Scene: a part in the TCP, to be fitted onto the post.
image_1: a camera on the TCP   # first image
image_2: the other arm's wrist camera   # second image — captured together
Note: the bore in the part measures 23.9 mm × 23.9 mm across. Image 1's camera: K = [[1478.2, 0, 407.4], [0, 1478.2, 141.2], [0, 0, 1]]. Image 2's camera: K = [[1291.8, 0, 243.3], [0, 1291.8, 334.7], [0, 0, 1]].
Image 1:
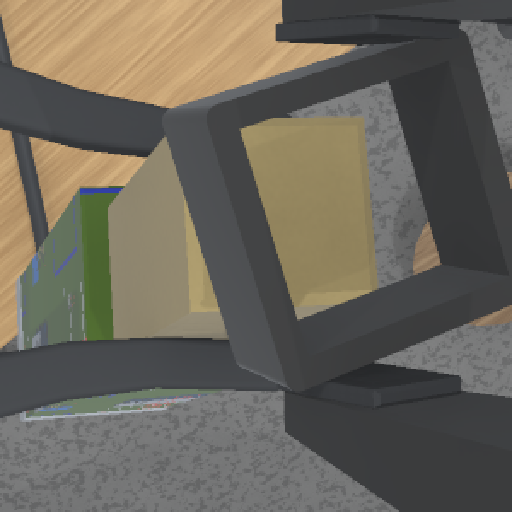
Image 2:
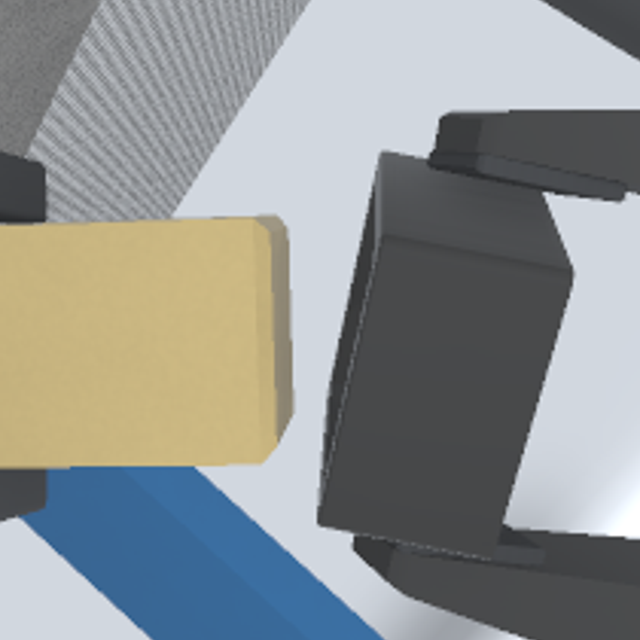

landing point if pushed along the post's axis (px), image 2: (285, 329)
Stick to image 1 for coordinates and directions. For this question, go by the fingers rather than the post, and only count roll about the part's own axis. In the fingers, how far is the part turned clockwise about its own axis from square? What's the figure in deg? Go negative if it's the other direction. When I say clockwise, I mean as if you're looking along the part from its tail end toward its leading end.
-17
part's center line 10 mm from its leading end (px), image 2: (447, 346)
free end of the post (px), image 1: (283, 209)
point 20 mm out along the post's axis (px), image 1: (332, 174)
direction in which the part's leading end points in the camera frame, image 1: [-0.41, 0.00, 0.91]
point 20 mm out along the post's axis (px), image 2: (488, 325)
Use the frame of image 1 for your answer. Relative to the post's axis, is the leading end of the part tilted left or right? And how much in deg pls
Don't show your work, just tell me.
left, 6 deg
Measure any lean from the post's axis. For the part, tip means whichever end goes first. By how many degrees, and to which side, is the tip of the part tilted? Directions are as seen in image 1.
6° to the left
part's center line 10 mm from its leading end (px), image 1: (354, 203)
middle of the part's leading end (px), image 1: (321, 199)
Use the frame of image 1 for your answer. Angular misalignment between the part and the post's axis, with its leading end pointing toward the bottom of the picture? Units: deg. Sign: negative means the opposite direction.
-12
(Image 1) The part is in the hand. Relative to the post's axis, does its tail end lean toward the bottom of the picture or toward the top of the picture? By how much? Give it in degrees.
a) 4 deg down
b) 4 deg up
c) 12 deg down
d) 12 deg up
c
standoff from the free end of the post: 6.5 mm
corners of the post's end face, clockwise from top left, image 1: (193, 127), (357, 125), (371, 289), (204, 298)
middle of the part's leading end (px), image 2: (349, 327)
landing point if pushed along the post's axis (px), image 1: (305, 210)
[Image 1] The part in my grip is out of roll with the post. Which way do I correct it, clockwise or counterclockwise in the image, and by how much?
Clockwise, by 17°.
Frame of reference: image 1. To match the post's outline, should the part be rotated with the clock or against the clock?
with
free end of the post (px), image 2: (283, 330)
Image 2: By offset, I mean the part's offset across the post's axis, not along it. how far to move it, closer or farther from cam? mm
closer, 2.7 mm
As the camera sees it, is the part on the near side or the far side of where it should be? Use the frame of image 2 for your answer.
the far side
